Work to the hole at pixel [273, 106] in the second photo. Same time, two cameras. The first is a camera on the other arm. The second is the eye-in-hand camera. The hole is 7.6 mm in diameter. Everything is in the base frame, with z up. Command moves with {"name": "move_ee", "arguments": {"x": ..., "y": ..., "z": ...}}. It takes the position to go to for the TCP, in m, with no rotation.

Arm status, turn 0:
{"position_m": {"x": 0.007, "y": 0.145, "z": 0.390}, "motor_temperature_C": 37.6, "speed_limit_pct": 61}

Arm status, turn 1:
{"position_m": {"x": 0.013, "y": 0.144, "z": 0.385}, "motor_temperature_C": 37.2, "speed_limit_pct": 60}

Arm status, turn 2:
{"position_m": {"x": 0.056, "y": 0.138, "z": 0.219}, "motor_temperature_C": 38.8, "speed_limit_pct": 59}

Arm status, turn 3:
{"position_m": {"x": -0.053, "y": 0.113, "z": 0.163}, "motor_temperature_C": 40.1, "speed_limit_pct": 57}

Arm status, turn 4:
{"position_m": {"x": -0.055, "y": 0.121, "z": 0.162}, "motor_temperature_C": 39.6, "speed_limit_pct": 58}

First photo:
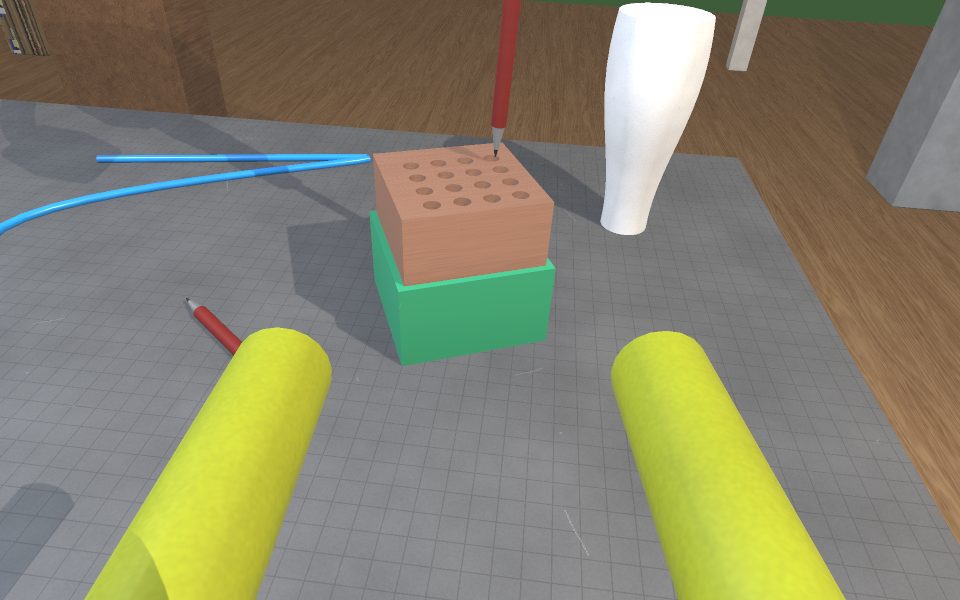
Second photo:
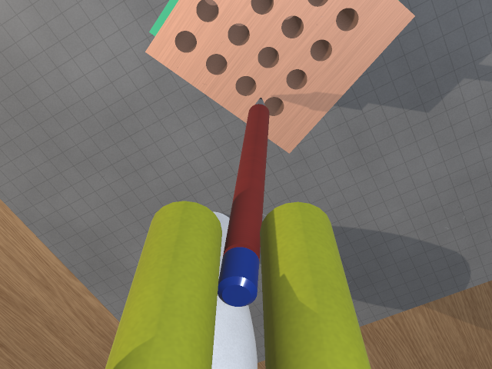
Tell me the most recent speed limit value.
58%
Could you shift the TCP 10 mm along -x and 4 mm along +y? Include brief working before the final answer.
Now at {"x": -0.055, "y": 0.121, "z": 0.162}
Move by {"x": -0.010, "y": 0.004, "z": 0.000}
x: -0.055 - 0.010 = -0.065
y: 0.121 + 0.004 = 0.125
z: 0.162 + 0.000 = 0.162
So: {"name": "move_ee", "arguments": {"x": -0.065, "y": 0.125, "z": 0.162}}
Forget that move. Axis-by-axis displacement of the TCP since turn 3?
{"x": -0.002, "y": 0.008, "z": -0.001}
